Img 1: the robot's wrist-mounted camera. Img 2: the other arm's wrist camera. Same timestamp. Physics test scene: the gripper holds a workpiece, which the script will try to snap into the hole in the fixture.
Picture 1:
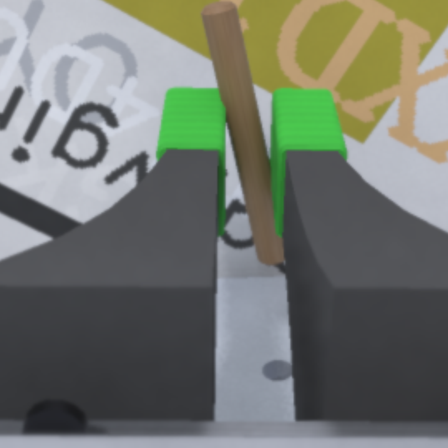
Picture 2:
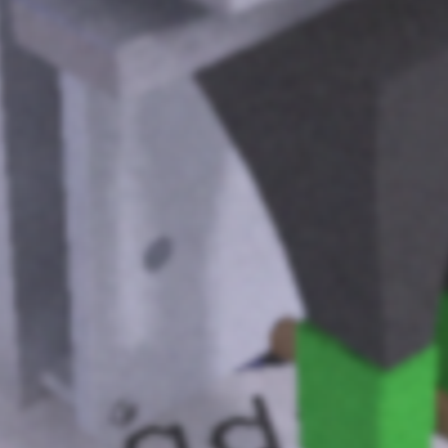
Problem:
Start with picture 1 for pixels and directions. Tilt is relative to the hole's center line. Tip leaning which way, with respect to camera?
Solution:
Toward the camera.

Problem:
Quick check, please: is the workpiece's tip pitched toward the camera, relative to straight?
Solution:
Yes

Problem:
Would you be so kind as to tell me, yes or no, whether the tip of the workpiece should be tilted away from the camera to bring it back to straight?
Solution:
Yes

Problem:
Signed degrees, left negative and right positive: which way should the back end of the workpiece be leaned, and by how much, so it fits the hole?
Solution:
+9°

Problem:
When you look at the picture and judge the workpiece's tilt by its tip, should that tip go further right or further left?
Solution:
The tip should go further left.
